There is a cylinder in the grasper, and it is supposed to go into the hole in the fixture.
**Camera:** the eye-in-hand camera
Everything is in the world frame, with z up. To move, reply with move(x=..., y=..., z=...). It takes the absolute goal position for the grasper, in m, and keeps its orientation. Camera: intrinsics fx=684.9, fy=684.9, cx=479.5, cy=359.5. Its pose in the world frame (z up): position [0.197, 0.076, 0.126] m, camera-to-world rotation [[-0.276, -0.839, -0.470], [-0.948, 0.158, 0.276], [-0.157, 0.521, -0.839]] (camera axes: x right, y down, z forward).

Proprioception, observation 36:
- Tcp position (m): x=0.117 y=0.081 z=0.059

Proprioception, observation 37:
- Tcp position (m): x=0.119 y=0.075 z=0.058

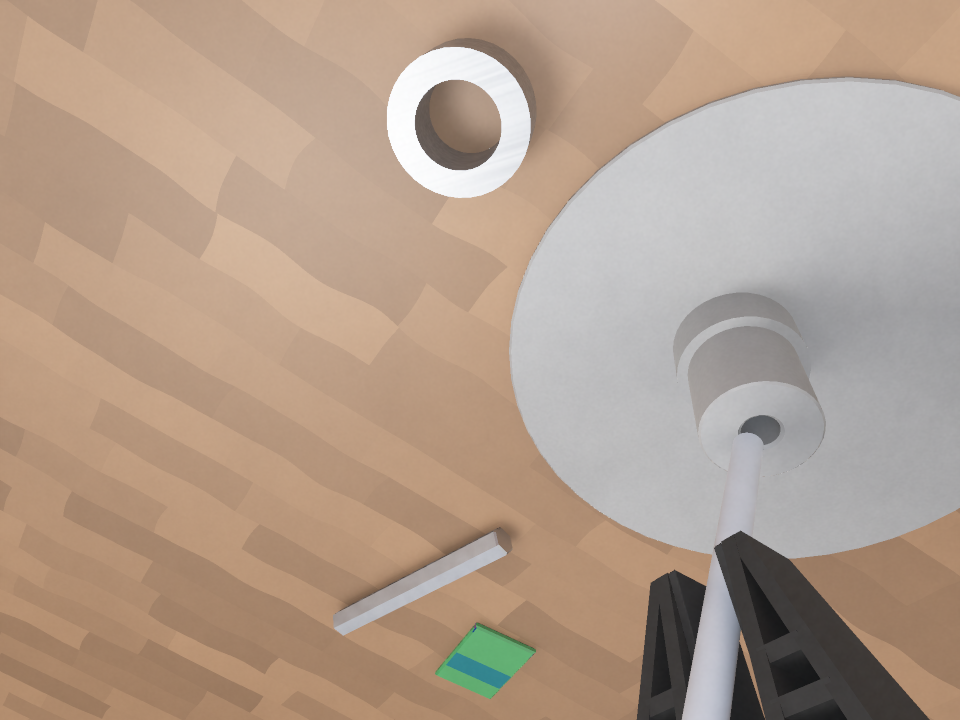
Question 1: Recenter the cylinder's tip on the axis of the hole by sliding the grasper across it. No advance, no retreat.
move(x=0.120, y=0.073, z=0.058)
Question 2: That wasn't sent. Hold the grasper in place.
move(x=0.119, y=0.075, z=0.058)
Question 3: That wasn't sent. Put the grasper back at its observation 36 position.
move(x=0.117, y=0.081, z=0.059)
